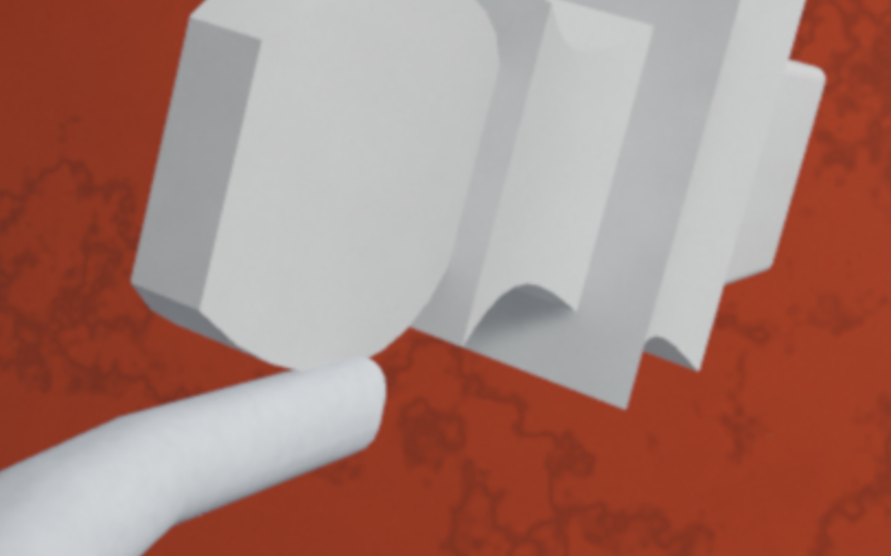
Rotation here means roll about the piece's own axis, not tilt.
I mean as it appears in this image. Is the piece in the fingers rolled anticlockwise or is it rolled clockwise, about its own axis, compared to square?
clockwise

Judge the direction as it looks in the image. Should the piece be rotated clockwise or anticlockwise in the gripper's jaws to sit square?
anticlockwise

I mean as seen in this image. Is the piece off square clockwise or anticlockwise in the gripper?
clockwise

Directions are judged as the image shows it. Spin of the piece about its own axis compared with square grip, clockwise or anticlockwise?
clockwise
